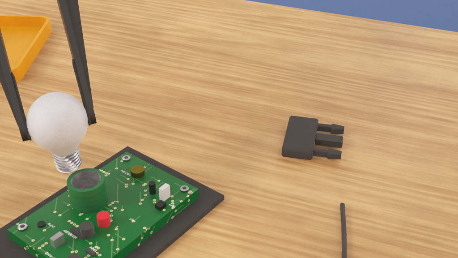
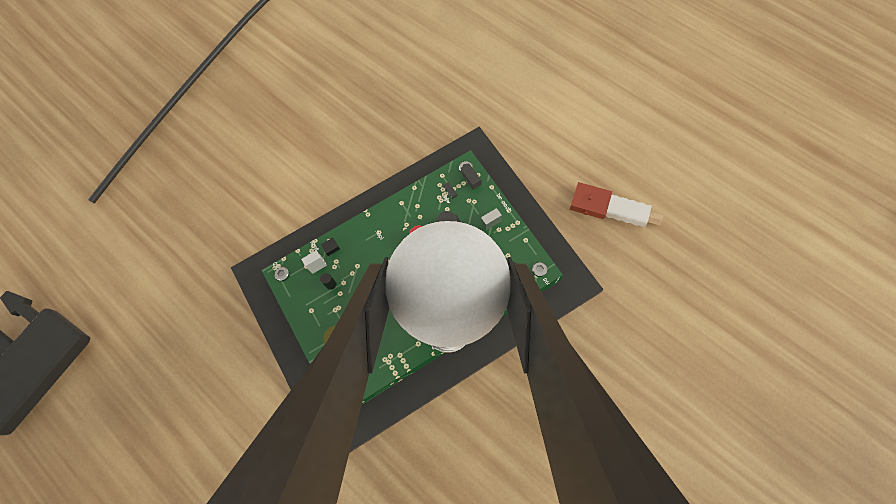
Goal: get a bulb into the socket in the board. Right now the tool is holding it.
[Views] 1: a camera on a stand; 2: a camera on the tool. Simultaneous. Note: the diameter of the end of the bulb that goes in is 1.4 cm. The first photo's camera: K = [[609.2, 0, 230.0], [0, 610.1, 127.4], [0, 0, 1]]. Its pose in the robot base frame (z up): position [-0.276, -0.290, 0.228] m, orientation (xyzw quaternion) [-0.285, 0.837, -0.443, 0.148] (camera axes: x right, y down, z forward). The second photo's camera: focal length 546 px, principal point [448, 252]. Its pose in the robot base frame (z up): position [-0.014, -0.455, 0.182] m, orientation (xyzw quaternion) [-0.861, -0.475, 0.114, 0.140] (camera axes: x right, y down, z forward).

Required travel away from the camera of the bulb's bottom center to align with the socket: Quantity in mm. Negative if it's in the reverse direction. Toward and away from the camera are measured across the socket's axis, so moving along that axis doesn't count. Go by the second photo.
15.7
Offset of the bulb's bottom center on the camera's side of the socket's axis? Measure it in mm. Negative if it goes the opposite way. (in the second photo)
15.7
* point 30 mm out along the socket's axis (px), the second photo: [415, 249]
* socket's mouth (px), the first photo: [85, 179]
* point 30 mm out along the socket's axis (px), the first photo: [78, 132]
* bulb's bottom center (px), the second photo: [448, 330]
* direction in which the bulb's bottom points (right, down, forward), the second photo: [0.00, 0.48, 0.88]
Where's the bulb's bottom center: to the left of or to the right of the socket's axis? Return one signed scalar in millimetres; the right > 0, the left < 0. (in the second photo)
1.8
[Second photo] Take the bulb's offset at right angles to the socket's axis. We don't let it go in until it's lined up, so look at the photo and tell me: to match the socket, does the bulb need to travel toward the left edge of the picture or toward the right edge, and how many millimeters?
Toward the left edge, 1.8 mm
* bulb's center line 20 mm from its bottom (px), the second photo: [448, 303]
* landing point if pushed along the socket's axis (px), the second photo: [448, 331]
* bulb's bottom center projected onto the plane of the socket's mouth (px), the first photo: [69, 166]
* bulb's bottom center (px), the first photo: [69, 164]
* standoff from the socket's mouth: 1.1 mm
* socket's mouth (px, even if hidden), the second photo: [427, 284]
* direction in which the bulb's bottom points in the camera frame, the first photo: [0.00, 0.73, 0.69]
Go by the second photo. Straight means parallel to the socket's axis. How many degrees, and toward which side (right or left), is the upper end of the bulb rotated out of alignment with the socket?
6° to the right
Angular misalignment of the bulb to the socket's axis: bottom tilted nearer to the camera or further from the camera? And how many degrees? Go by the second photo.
7° nearer
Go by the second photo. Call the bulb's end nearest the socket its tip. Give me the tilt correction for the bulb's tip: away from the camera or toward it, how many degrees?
Away from the camera, 7°
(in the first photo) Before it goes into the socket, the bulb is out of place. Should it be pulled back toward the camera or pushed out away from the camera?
Pulled back
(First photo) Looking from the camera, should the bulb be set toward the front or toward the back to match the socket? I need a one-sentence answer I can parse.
It should be set toward the front.
